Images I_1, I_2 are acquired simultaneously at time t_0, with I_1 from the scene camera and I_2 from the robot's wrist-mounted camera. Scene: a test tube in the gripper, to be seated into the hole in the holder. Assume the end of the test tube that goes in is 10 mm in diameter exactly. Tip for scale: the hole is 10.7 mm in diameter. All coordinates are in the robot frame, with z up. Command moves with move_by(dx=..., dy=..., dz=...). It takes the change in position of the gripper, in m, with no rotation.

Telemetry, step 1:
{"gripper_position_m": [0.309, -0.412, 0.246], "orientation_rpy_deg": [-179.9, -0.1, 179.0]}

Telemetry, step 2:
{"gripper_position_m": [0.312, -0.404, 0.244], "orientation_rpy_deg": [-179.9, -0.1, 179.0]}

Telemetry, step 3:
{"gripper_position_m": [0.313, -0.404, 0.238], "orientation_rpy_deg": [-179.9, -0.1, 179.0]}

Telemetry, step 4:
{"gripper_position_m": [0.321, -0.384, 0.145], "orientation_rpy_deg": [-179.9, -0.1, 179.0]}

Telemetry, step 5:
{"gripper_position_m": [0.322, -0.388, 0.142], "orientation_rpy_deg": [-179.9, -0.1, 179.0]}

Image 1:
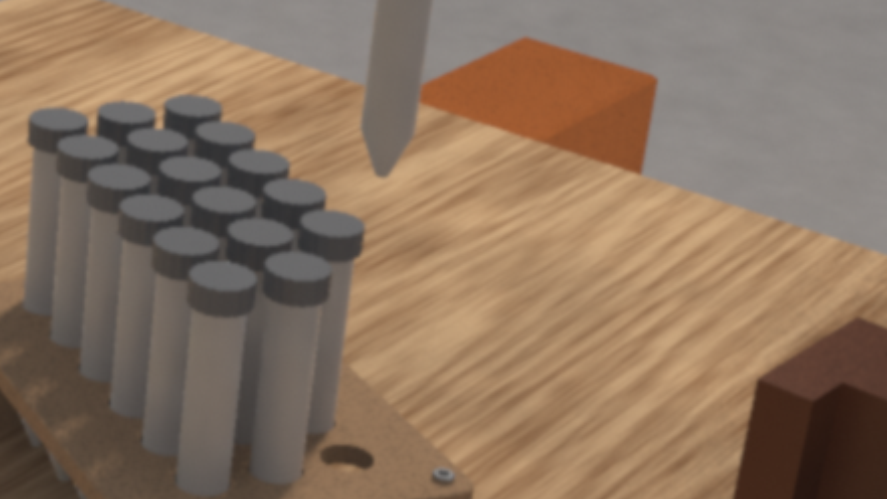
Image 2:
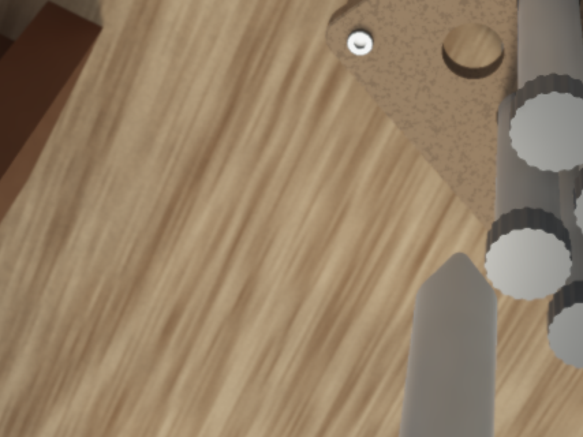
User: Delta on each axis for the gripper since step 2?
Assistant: [0.010, 0.016, -0.102]

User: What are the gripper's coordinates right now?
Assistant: [0.322, -0.388, 0.142]

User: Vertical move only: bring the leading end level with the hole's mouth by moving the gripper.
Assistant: move_by(dx=0.000, dy=0.000, dz=-0.060)

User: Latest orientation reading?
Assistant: [-179.9, -0.1, 179.0]
